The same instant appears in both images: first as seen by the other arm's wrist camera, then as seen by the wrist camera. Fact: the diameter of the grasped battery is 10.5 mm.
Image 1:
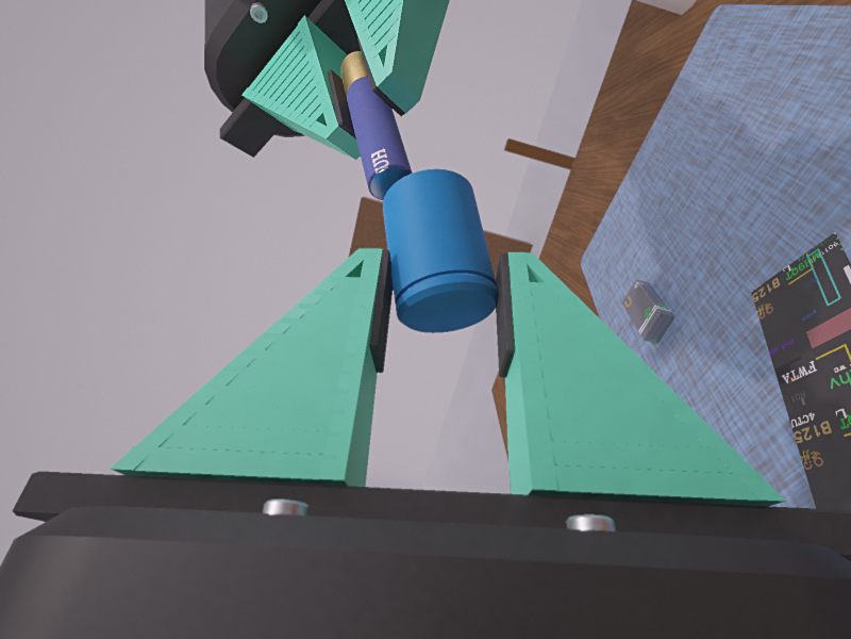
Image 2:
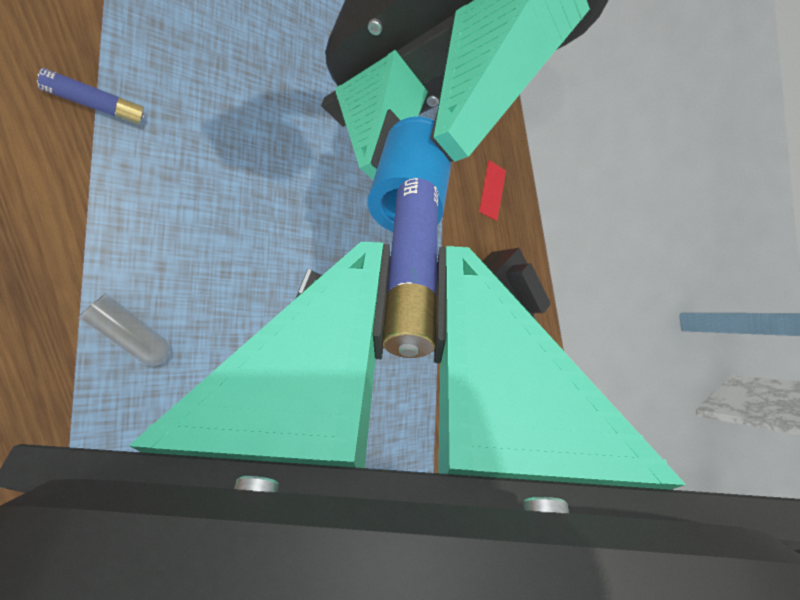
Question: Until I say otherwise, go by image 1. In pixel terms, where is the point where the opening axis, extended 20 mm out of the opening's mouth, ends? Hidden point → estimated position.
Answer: [416, 140]
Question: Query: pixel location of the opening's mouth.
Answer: [428, 203]
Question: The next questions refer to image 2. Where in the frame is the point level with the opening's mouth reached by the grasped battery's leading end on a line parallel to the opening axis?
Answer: [419, 186]
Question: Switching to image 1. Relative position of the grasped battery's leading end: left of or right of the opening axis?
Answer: left
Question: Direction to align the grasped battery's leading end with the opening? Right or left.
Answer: right
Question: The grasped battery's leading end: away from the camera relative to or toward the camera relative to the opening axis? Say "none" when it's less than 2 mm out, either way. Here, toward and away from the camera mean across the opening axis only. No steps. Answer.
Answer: toward
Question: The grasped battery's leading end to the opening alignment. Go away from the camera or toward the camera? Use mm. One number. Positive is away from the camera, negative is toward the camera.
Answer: 4.8
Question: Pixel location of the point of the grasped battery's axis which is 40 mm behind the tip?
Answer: [362, 78]
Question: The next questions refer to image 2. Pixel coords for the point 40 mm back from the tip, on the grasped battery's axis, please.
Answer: [409, 329]
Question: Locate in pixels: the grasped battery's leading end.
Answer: [417, 194]
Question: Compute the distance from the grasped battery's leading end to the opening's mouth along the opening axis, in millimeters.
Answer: 2.9 mm
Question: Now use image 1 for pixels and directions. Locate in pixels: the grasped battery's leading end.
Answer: [391, 184]
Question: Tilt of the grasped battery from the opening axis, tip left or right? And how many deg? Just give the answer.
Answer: right, 6 degrees
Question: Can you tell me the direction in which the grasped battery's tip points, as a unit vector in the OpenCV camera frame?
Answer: [0.23, 0.85, -0.47]
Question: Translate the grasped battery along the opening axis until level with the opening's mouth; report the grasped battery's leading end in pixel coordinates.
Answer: [392, 194]
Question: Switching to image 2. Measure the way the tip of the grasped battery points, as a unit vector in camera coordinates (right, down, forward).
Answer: [0.06, -0.82, 0.56]
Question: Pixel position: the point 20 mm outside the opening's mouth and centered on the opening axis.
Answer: [391, 264]
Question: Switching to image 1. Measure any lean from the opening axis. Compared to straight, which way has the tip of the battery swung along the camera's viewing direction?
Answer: Toward the camera
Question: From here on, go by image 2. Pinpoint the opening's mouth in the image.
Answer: [404, 208]
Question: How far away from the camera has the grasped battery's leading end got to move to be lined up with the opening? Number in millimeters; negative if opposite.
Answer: 8.7
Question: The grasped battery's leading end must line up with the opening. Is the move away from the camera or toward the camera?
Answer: away
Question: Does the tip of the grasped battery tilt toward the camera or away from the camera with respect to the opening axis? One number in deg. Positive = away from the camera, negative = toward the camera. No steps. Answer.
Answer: 1
